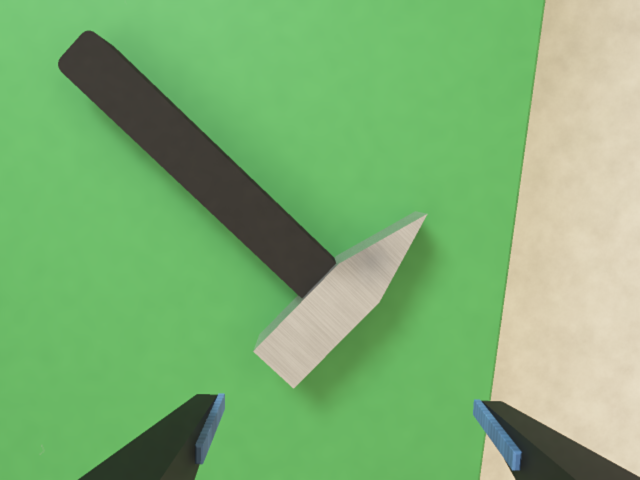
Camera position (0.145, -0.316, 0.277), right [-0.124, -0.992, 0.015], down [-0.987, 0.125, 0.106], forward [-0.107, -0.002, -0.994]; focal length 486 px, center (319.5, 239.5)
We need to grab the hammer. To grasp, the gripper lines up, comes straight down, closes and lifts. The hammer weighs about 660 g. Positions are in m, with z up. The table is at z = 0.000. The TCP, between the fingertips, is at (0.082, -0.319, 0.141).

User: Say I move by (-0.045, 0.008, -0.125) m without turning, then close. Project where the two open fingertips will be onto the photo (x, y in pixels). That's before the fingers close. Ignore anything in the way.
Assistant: (263, 381) and (392, 384)

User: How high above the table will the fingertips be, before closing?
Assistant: 0.016 m

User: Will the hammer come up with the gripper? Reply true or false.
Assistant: false
